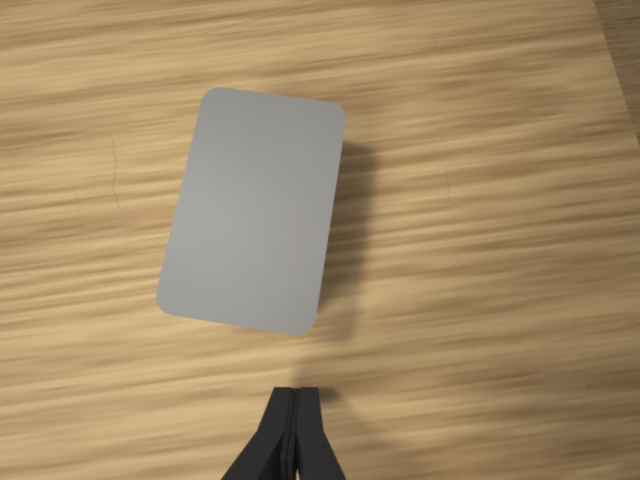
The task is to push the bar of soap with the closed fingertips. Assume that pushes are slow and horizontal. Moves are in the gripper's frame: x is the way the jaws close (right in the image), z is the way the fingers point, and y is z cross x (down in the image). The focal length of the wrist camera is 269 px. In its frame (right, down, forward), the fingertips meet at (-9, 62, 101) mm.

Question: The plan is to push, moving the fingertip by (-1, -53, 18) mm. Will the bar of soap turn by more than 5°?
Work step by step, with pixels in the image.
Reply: The push goes from (296, 404) to (294, 255).
In the image, it goes mostly up.
The center of mass is at (262, 211). Projected to the push's height, it's at (265, 214).
The push's line passes right of the center of mass.
Pushing up, right of the center of mass, turns it counterclockwise.
Answer: Yes.

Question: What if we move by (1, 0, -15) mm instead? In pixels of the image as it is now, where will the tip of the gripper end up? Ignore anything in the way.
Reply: (295, 441)

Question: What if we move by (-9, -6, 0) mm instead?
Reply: (271, 390)

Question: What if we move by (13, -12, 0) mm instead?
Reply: (331, 374)
